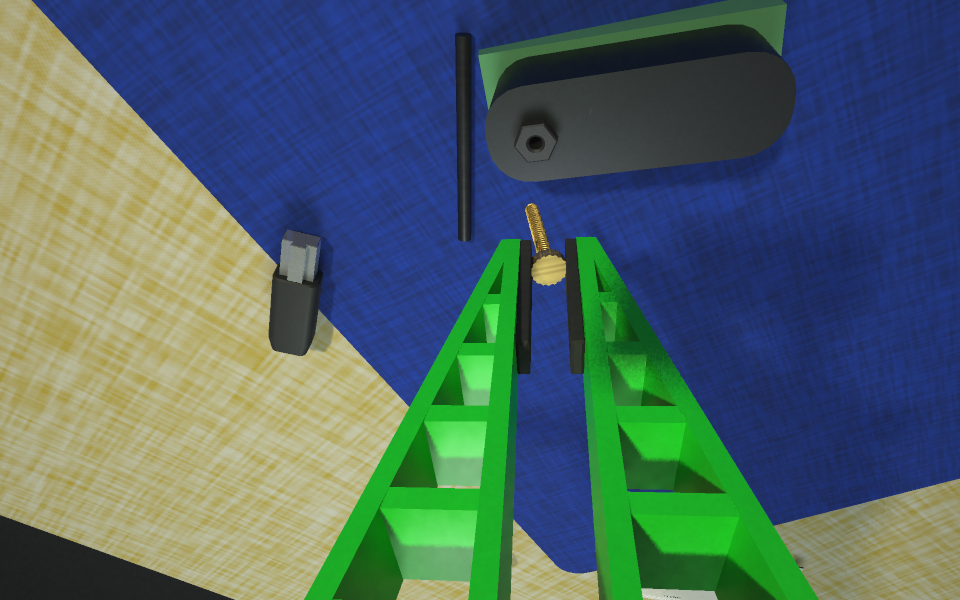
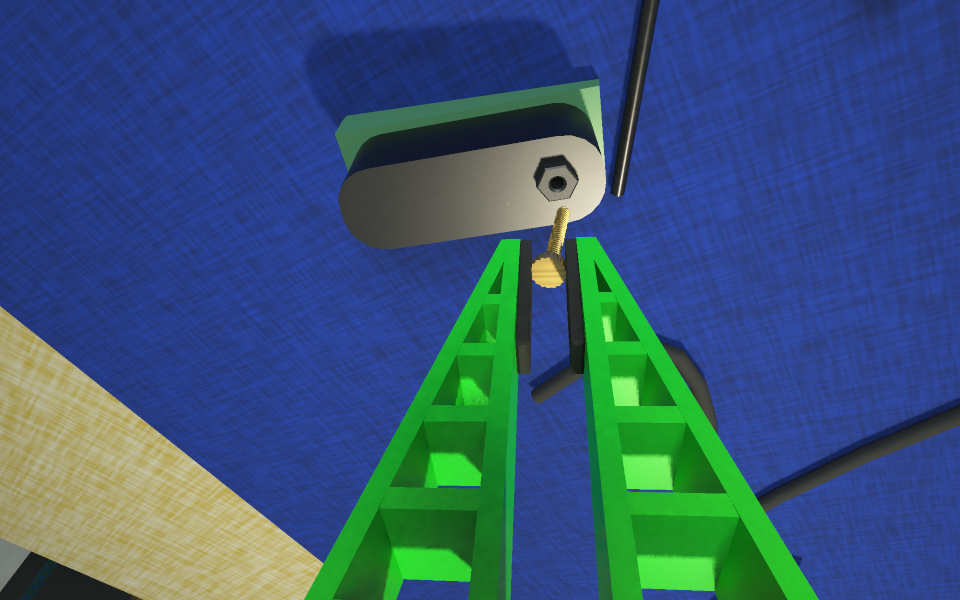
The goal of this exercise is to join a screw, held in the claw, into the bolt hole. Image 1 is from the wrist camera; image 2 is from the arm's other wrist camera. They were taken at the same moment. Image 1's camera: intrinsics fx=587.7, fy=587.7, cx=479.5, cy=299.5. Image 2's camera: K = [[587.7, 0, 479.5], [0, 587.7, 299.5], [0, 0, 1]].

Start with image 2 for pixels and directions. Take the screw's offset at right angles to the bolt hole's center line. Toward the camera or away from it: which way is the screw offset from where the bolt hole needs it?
Toward
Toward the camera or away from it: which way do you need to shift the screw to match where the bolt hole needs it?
Away
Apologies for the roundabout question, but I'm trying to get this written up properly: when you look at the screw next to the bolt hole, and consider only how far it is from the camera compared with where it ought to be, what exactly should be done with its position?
Move it farther from the camera
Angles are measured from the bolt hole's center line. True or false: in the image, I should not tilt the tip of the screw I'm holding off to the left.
False
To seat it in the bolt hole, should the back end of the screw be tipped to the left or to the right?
right
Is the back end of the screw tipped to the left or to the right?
left
